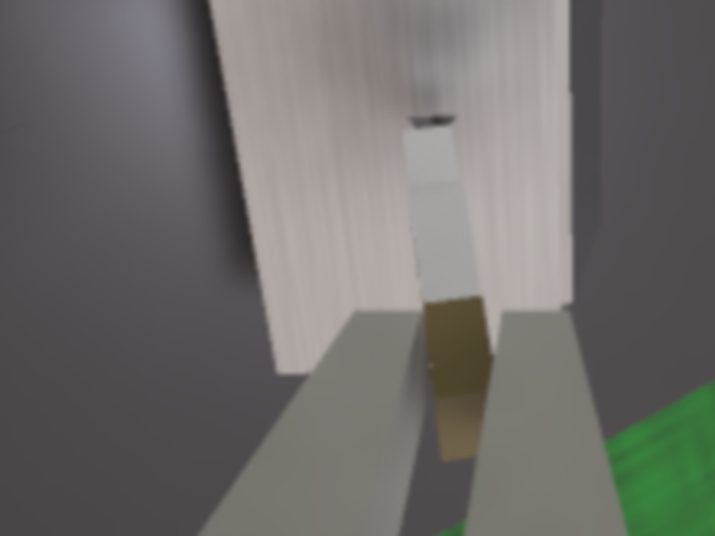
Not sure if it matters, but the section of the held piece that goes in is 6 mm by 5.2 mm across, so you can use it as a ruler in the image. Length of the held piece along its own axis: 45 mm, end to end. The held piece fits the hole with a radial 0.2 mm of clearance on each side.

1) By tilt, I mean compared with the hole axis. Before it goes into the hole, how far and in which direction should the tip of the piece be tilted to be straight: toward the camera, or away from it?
7° away from the camera
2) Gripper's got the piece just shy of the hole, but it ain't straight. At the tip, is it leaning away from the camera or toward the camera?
Toward
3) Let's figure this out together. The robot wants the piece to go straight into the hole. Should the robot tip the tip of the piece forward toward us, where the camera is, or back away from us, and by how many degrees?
Back away from us, 7 degrees.
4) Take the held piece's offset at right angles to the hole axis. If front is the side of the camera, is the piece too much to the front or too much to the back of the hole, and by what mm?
Too much to the front, 1.6 mm.
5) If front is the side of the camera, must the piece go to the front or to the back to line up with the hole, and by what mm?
To the back, 1.6 mm.
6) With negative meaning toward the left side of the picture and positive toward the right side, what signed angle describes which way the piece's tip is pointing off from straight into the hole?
-9°
